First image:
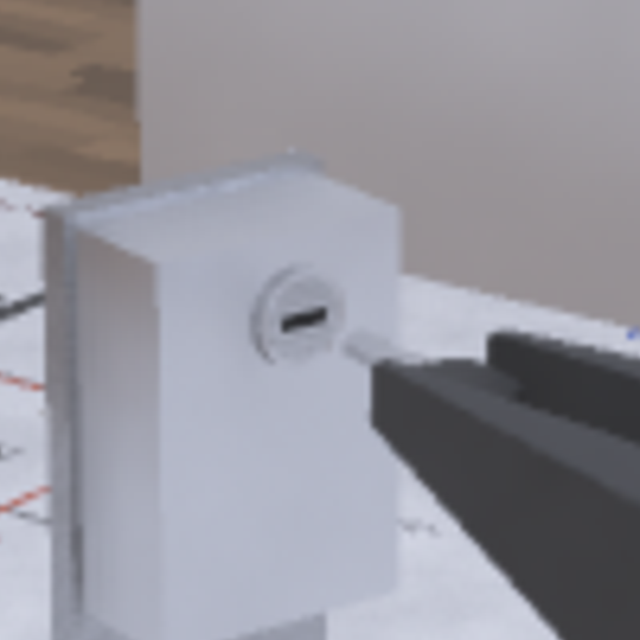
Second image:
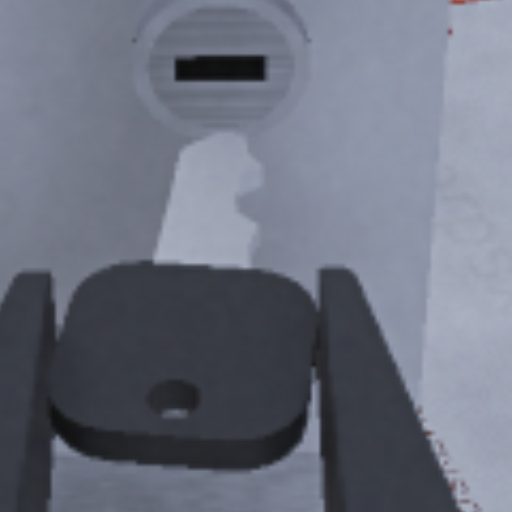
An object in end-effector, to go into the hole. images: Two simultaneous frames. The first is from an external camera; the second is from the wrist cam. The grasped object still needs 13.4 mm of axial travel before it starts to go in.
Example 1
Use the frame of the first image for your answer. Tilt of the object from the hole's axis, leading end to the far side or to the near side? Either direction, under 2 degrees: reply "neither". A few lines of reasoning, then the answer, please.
If it were straight, the object would be seen about 41° from end-on
It's seen about 35° from end-on
Its rear end leans 41 - 35 = 6° to the near side, so its leading end points to the far side
So: far side
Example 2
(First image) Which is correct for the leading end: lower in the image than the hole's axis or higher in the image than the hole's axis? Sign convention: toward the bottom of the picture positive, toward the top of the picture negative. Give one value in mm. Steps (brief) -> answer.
Leading end at (356, 337), hole at (303, 320)
Gap along the axis ≈ 13.4 mm
Pushed straight in, it lands at (307, 315)
Its miss has a component of 6.1 px toward the top of the picture
Scale that way ≈ 6.09 px/mm
Offset = 6.1 / 6.09 = 1.0 mm
So: -1.0
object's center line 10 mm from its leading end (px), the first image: (386, 355)
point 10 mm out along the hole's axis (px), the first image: (339, 336)
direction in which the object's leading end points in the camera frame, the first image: [-0.43, -0.29, 0.86]
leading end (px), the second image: (230, 142)
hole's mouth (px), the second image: (220, 68)
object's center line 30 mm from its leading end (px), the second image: (184, 366)
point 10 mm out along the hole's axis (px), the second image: (221, 127)
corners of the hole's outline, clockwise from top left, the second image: (174, 56), (266, 55), (266, 80), (175, 81)
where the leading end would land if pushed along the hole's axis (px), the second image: (229, 62)
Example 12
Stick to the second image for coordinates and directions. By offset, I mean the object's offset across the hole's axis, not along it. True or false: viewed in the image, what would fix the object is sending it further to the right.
False
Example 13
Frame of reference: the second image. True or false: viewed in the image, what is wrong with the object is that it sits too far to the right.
True
